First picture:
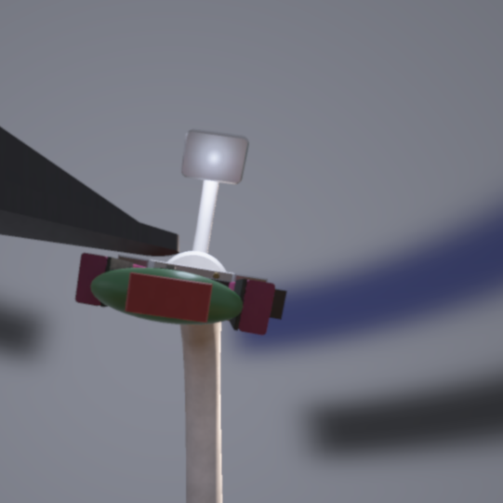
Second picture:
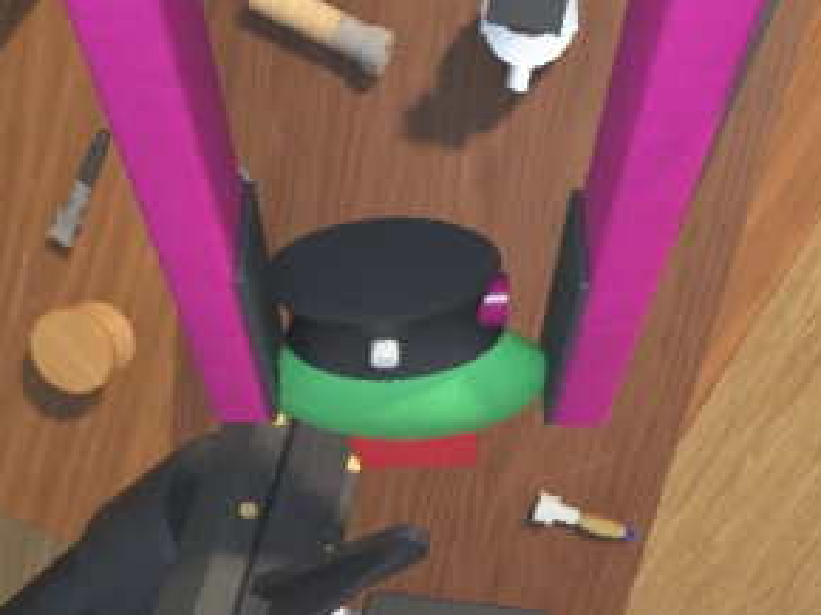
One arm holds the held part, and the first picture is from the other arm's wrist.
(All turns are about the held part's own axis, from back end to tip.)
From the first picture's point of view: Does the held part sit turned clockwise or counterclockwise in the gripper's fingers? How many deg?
Counterclockwise, 2 degrees
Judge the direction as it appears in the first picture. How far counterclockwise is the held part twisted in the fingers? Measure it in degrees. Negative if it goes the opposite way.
2
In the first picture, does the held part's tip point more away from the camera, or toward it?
Toward
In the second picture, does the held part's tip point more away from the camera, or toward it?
Away
